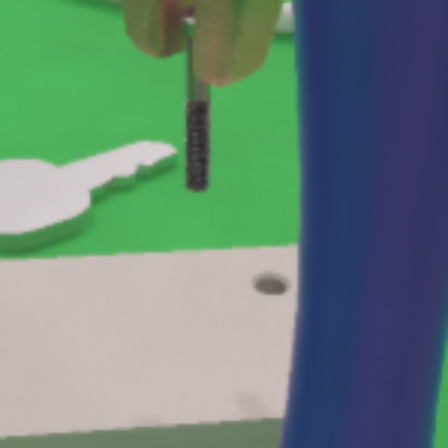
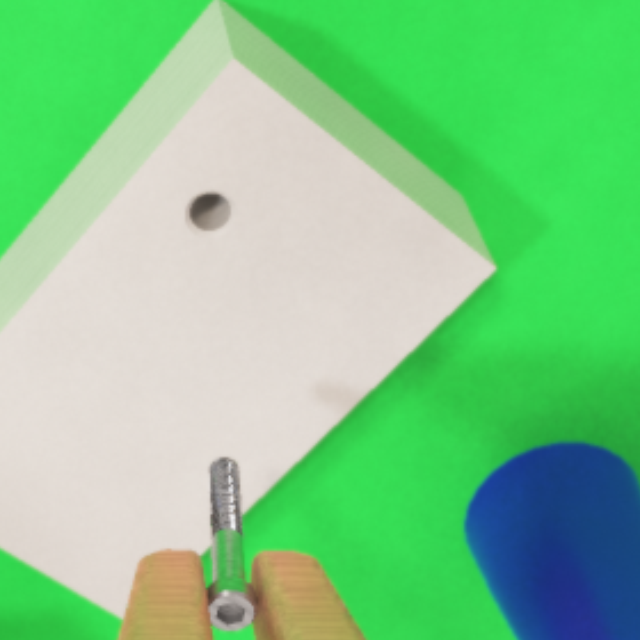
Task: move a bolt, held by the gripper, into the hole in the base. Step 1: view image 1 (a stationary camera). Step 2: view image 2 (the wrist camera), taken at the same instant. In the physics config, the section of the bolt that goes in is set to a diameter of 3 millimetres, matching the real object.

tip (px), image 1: (197, 187)
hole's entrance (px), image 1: (271, 283)
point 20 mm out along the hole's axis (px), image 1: (283, 147)
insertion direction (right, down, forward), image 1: [-0.06, 0.87, 0.50]
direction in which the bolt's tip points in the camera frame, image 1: [-0.01, 0.89, 0.46]
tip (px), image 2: (223, 468)
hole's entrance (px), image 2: (210, 214)
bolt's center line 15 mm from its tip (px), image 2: (228, 564)
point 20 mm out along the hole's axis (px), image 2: (229, 313)
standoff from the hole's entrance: 21 mm
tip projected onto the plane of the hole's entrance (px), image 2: (205, 356)
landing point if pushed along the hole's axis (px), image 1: (187, 335)
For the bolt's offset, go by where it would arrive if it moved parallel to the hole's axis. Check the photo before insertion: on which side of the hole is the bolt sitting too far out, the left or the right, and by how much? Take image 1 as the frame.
The left, 10 mm
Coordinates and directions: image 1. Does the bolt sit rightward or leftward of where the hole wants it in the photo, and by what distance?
Leftward, 10 mm
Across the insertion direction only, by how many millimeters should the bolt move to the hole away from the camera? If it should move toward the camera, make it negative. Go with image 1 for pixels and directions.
+13 mm
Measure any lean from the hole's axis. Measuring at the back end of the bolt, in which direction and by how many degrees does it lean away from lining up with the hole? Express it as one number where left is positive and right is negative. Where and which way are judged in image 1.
+3°
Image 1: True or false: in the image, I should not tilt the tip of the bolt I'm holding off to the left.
False
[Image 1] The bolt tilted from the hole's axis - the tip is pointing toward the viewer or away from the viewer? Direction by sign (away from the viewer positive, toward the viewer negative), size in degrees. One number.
-2
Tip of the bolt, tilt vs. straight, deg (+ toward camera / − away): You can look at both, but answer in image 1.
2°
